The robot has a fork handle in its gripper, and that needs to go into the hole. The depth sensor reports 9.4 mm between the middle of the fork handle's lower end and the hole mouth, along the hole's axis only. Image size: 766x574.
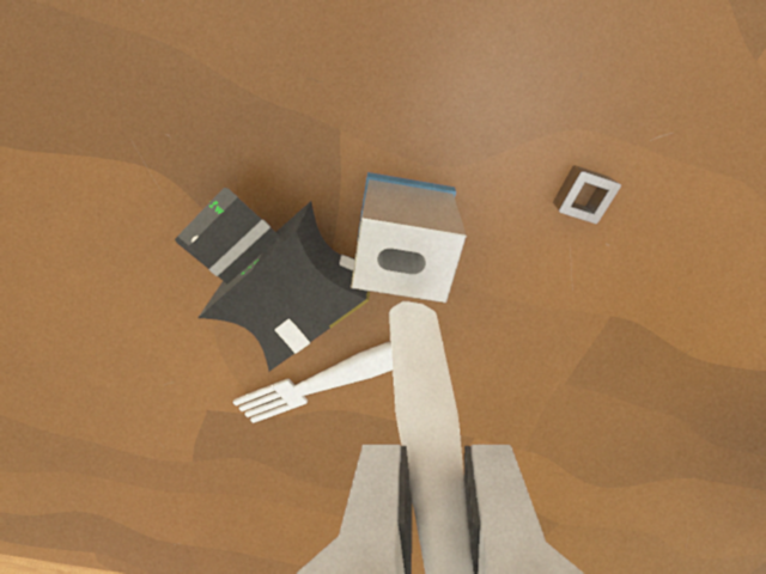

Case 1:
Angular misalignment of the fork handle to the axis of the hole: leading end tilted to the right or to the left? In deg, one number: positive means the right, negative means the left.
-3

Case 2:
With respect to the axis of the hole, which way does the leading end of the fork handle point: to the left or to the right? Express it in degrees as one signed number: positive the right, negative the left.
-3

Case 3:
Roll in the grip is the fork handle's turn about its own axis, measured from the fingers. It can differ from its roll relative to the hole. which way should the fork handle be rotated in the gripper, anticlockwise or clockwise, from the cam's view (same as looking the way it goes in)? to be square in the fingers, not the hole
anticlockwise

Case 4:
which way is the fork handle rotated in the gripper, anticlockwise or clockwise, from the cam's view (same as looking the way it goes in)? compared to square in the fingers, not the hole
clockwise

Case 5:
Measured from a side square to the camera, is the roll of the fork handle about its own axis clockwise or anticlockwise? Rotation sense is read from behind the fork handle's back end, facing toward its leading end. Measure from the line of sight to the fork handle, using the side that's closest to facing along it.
Clockwise

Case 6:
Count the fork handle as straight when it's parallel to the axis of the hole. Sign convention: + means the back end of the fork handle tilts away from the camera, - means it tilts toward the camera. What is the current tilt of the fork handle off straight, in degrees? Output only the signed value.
+3

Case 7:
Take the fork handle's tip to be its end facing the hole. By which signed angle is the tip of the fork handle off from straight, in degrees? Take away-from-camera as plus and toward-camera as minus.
-3°

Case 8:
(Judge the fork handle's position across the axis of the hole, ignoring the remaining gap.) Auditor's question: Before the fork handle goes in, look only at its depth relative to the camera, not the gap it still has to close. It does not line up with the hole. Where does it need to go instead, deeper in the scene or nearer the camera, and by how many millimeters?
Nearer the camera, 12.3 mm

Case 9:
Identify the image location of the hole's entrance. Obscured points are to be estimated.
(401, 261)

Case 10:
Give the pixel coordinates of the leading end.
(412, 308)

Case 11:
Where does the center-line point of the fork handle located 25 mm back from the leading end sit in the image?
(419, 364)

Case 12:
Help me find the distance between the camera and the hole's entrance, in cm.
13.7 cm

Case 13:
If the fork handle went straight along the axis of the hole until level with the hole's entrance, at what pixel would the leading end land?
(411, 292)
